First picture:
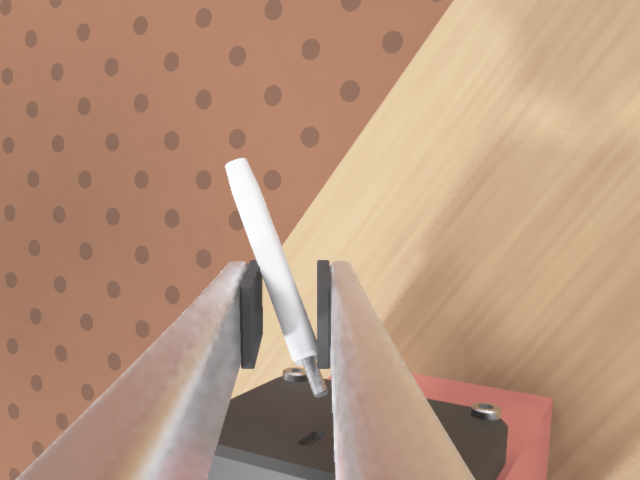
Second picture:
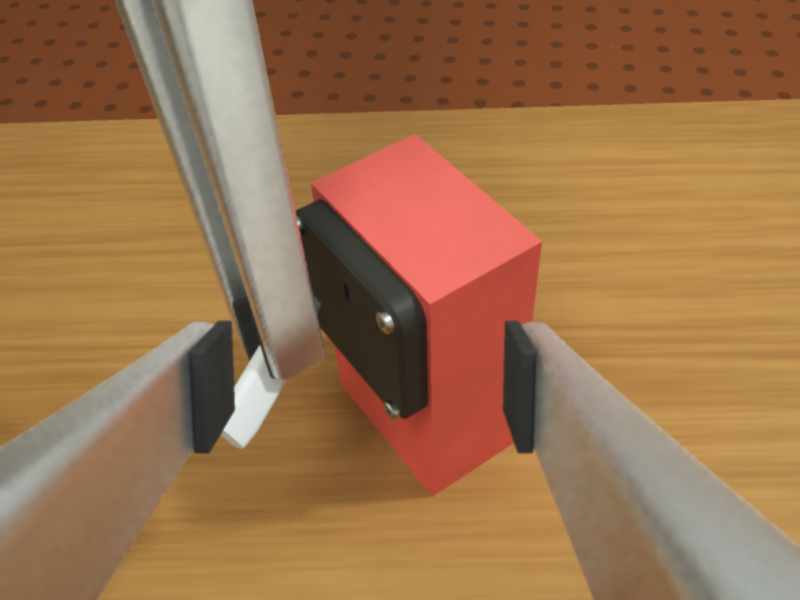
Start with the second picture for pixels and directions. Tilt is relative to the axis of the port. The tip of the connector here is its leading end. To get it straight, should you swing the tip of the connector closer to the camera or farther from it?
closer

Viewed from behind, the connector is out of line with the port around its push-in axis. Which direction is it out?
Counterclockwise

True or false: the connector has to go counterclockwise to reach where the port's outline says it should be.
False.

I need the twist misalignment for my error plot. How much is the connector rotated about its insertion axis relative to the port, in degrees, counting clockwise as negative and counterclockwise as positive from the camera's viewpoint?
26.6°

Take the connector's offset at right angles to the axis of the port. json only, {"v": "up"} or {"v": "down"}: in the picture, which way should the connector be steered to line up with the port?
{"v": "down"}

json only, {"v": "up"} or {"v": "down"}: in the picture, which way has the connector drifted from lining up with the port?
{"v": "up"}

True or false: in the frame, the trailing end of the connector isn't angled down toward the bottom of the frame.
False

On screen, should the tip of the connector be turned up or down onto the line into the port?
down

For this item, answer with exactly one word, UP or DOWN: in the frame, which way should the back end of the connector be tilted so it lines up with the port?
UP
